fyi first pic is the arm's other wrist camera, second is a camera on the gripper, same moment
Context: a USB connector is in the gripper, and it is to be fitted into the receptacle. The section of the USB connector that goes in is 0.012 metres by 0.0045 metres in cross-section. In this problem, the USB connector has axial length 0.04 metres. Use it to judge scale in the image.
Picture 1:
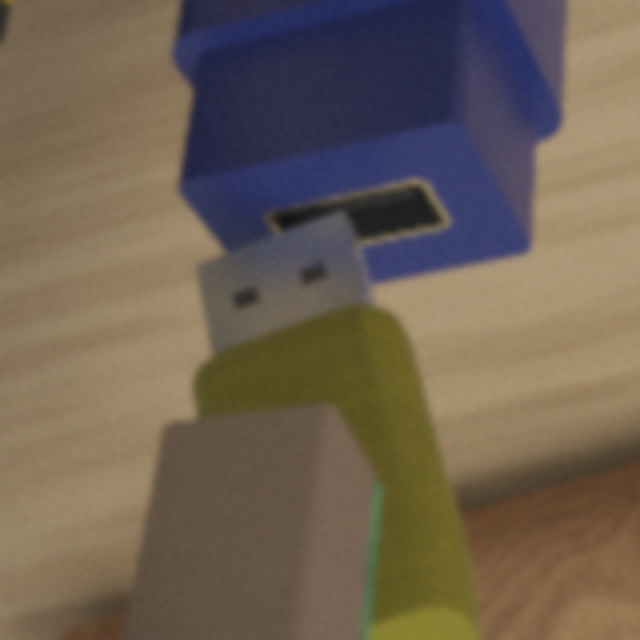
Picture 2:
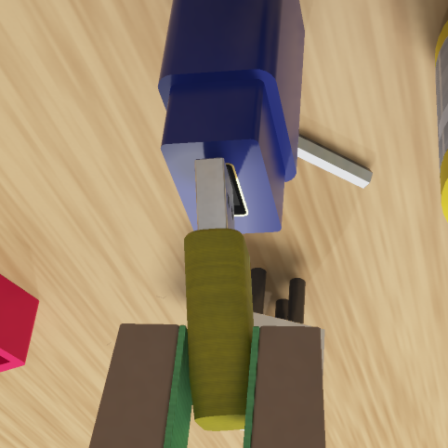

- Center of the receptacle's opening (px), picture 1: (357, 219)
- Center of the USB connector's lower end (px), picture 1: (279, 255)
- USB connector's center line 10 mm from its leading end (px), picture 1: (299, 346)
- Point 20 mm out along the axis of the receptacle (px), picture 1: (335, 441)
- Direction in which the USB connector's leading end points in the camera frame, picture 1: [-0.24, -0.75, 0.61]
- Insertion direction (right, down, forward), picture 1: [0.02, -0.87, 0.50]
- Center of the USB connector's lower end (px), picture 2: (214, 174)
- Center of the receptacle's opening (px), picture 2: (224, 190)
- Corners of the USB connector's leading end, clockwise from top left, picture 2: (194, 158), (223, 156), (232, 188), (205, 190)
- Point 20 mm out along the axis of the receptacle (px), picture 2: (213, 291)
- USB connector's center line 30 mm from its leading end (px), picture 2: (223, 358)
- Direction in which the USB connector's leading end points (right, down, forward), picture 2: [-0.08, -0.97, 0.22]
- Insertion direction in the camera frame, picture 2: [0.02, -0.87, 0.50]
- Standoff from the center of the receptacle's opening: 0.0020 m
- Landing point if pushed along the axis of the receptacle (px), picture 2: (215, 164)
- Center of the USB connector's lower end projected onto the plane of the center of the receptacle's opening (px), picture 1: (282, 235)
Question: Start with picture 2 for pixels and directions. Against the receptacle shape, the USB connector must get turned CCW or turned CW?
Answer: CCW
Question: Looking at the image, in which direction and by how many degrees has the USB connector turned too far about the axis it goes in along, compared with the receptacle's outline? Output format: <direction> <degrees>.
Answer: clockwise 6
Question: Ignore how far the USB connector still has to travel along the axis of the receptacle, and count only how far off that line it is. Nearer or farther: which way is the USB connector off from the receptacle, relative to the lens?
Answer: Nearer
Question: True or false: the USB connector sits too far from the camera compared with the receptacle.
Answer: False
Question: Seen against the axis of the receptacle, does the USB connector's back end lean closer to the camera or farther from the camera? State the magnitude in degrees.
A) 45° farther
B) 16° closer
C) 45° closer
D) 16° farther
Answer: D
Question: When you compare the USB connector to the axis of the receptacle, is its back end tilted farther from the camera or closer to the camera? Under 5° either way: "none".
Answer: Farther
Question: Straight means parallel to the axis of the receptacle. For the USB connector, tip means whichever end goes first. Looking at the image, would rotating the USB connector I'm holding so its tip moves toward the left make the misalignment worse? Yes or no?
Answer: Yes
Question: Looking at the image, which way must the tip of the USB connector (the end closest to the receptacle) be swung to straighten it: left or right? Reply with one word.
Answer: right
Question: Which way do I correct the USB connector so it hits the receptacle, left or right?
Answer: right
